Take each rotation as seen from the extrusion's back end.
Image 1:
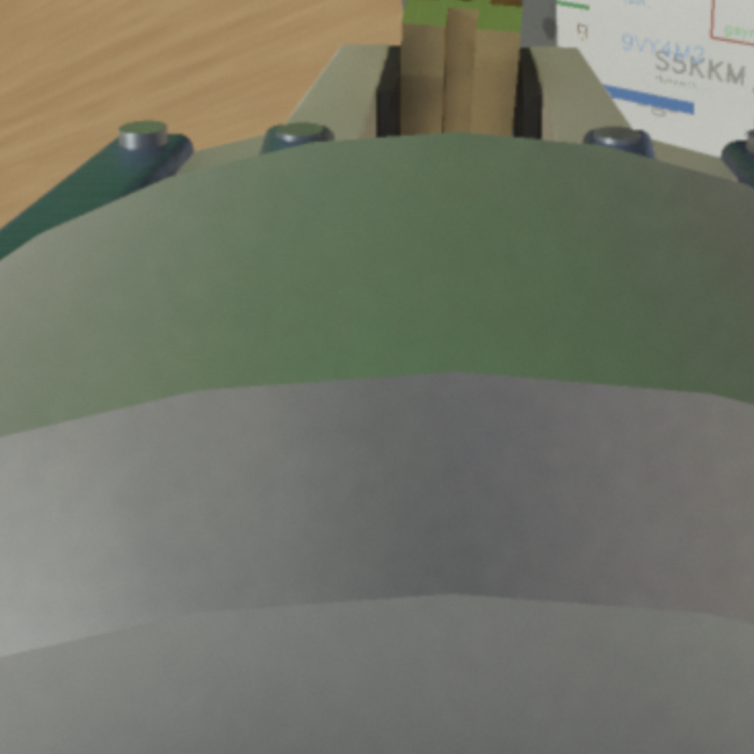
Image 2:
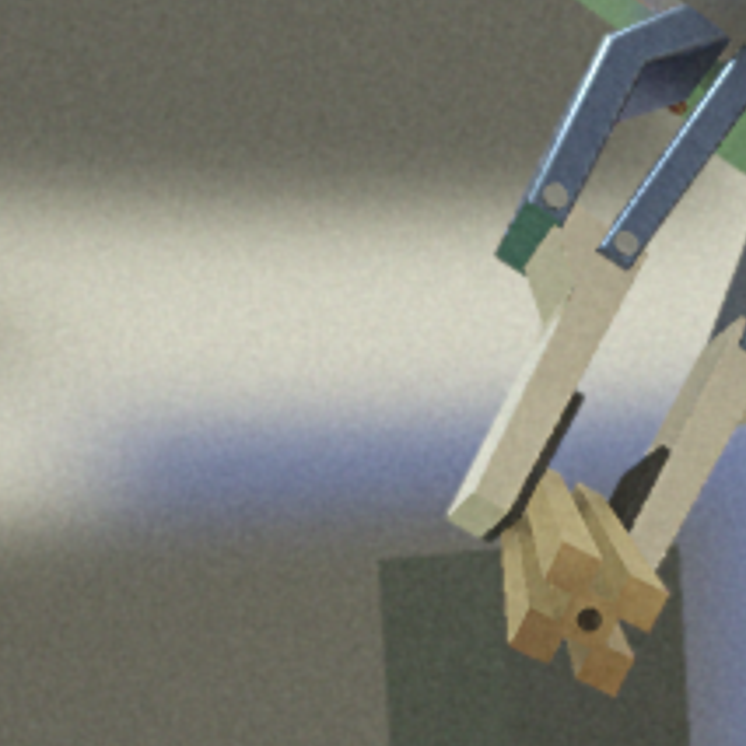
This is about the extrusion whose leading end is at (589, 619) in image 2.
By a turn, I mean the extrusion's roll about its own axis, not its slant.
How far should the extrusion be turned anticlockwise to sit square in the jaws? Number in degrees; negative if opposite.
4

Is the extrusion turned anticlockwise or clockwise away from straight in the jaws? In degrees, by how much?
4° clockwise
